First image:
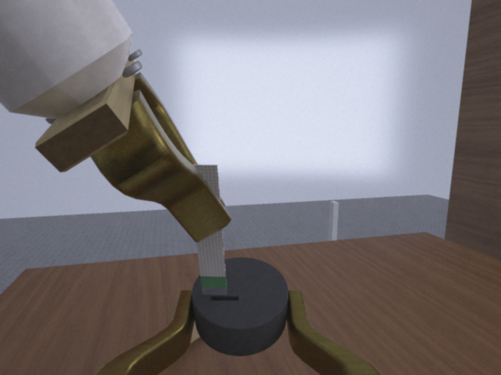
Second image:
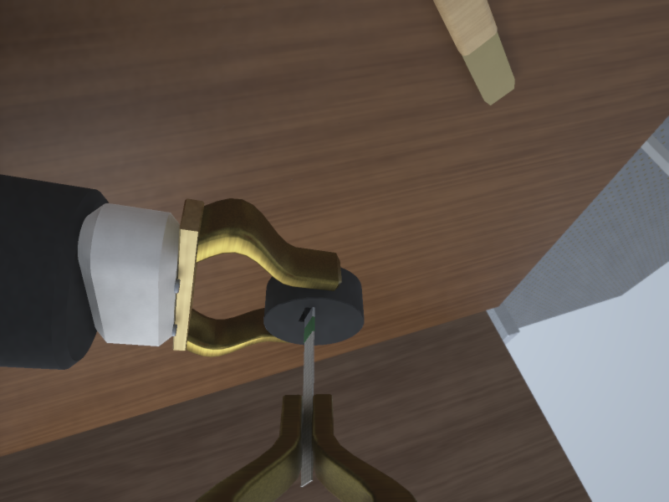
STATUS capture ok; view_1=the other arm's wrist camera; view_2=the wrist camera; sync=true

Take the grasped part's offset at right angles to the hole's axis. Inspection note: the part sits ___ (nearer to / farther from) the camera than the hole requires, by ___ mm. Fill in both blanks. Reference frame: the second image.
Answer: Nearer to, 4 mm
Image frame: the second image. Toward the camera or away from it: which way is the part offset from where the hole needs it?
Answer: Toward
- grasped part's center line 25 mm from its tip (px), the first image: x=210, y=246
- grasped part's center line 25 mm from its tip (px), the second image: x=308, y=376
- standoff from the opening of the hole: 1 mm
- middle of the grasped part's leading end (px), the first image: x=215, y=294
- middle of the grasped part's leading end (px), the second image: x=309, y=313
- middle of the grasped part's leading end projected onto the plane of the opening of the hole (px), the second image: x=309, y=310
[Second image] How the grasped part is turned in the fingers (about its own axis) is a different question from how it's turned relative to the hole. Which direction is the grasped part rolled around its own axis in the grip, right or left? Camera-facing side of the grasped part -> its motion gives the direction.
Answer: right
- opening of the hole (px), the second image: x=305, y=315
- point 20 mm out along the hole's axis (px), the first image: x=222, y=260
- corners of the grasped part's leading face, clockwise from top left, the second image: x=312, y=306, x=315, y=307, x=306, y=320, x=304, y=319
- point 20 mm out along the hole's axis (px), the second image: x=304, y=363
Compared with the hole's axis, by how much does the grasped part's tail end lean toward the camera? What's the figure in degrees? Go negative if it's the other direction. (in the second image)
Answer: 1
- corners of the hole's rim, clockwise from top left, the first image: x=211, y=295, x=238, y=295, x=238, y=300, x=210, y=300
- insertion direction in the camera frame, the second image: [-0.03, -0.80, 0.61]
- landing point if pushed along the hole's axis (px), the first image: x=215, y=296
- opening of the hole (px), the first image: x=224, y=297
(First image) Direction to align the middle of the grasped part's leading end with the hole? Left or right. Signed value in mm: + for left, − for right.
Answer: -4
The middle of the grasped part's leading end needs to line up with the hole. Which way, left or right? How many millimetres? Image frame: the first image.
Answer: right, 4 mm
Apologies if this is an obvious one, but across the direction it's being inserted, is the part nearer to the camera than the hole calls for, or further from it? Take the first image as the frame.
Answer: further
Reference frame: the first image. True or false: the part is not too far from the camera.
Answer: False
